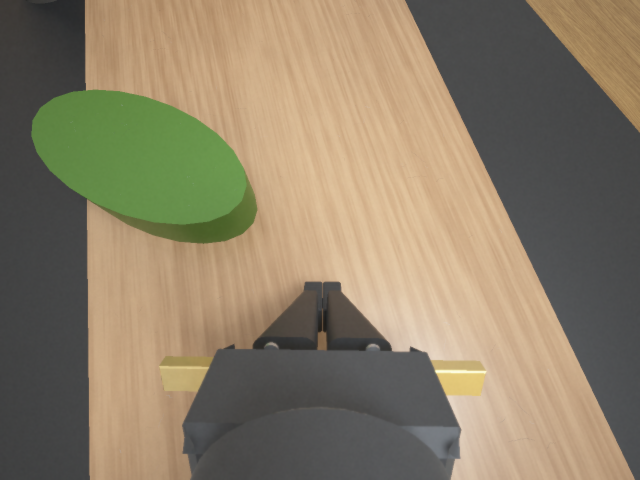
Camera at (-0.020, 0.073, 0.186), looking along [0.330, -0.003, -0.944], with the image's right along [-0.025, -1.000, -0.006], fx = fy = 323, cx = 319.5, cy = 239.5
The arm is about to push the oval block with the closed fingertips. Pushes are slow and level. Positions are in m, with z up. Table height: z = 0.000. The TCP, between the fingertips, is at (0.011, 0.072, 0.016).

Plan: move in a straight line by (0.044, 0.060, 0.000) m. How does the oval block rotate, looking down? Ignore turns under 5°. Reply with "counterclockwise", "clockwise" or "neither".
neither

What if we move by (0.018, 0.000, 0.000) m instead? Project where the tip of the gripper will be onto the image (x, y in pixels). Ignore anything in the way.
(321, 258)
